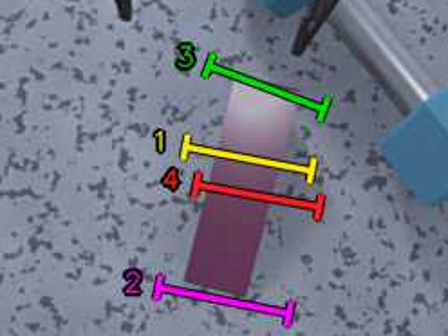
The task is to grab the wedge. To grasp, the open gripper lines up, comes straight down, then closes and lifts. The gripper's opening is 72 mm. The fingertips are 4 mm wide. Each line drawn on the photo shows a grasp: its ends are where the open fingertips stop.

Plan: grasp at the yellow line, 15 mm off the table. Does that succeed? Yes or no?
Yes
